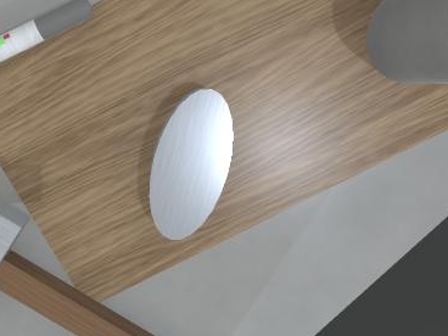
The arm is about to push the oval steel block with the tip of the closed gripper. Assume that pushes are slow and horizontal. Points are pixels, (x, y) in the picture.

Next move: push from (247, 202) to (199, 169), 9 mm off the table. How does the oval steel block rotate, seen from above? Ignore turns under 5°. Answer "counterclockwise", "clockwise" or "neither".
neither
